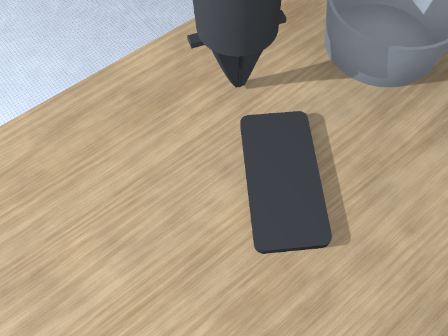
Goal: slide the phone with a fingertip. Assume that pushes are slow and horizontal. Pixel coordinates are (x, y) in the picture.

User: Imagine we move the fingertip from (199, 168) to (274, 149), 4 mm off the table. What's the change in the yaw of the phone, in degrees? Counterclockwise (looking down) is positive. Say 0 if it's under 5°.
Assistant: -24
